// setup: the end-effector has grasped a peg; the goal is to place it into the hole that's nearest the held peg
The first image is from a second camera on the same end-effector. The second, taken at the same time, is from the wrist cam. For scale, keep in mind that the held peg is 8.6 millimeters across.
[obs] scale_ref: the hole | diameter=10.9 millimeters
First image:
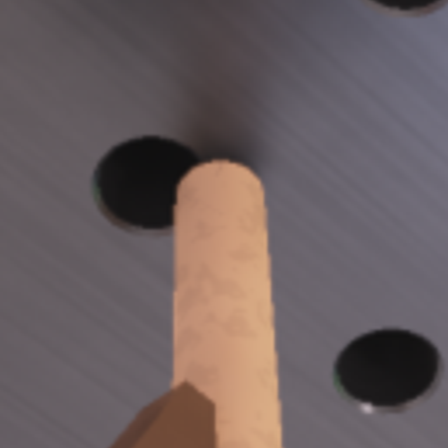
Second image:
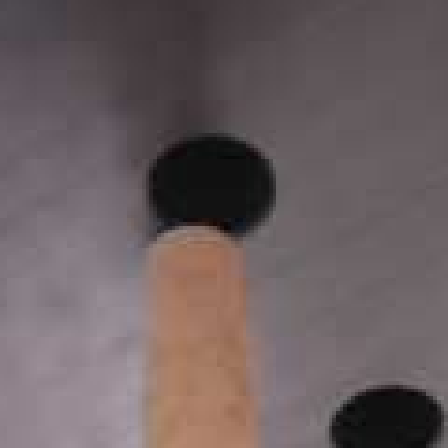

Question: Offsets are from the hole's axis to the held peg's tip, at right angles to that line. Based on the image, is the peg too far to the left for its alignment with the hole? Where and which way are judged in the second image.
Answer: Yes

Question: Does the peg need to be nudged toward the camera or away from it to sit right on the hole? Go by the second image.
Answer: Toward it
